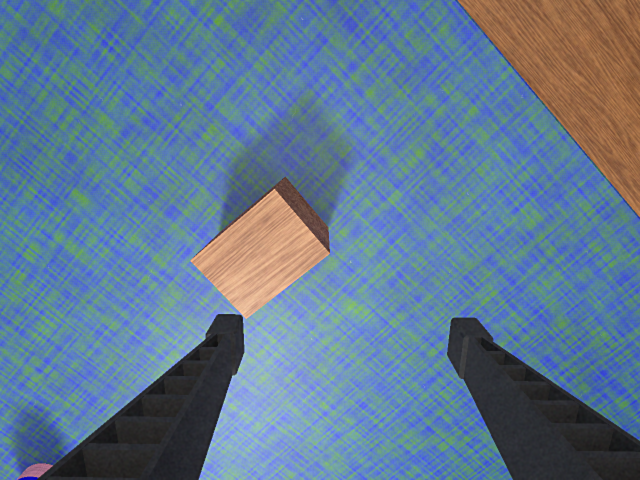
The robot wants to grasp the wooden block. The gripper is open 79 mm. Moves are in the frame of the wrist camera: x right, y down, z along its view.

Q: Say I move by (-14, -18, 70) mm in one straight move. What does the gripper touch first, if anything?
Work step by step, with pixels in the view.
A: Path of the gripper's tip: (346, 335) to (313, 272)
Height above the table: 167 mm to 95 mm
Nothing is in the way.
Answer: Nothing
